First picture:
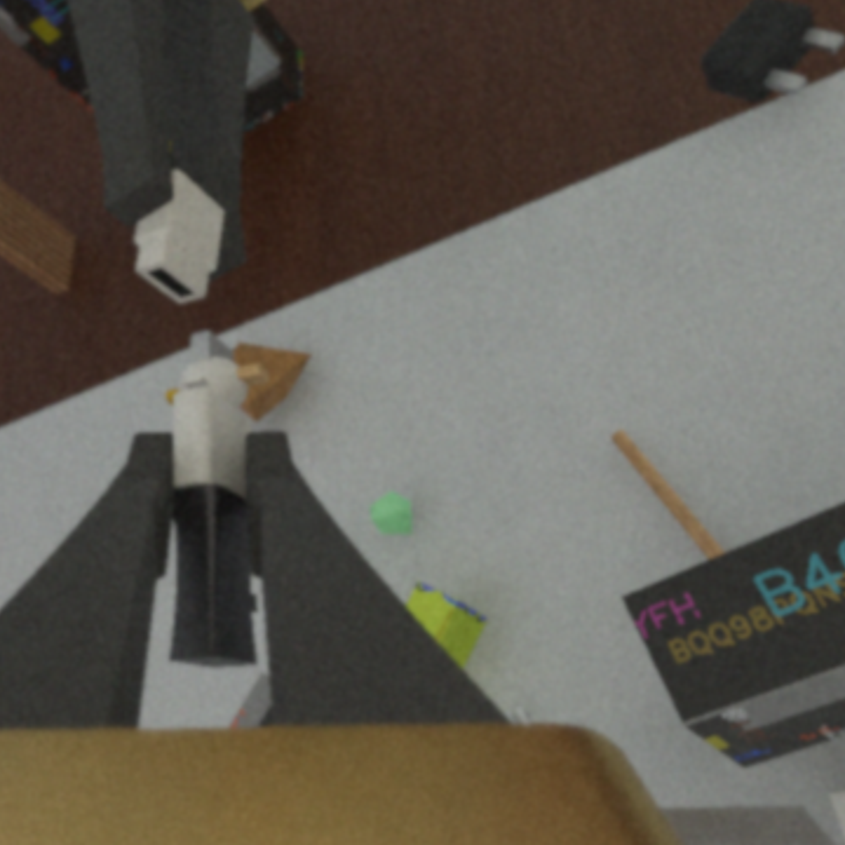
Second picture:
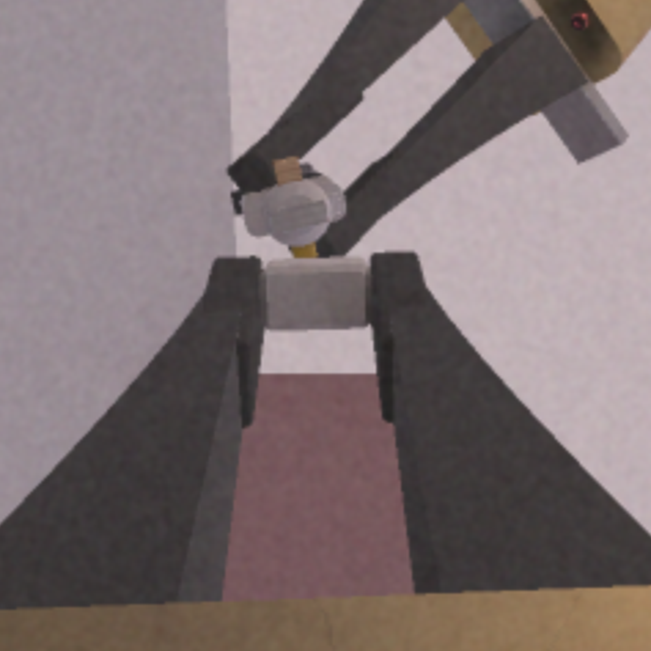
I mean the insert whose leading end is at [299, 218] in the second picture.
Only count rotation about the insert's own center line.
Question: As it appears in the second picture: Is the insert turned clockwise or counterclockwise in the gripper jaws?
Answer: clockwise
